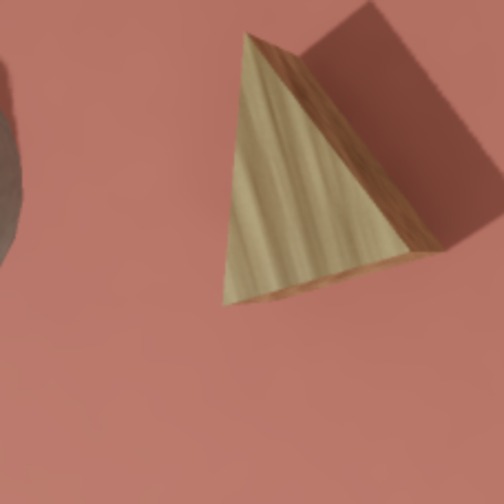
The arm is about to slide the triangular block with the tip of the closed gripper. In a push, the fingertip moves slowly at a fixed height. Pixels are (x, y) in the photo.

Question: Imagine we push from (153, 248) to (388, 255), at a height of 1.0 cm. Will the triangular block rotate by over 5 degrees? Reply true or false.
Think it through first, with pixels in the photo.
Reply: In the photo, it goes mostly right.
The center of mass is at (318, 199). Projected to the push's height, it's at (324, 200).
The push's line passes below the center of mass.
Pushing right, below the center of mass, turns it counterclockwise.
Answer: true
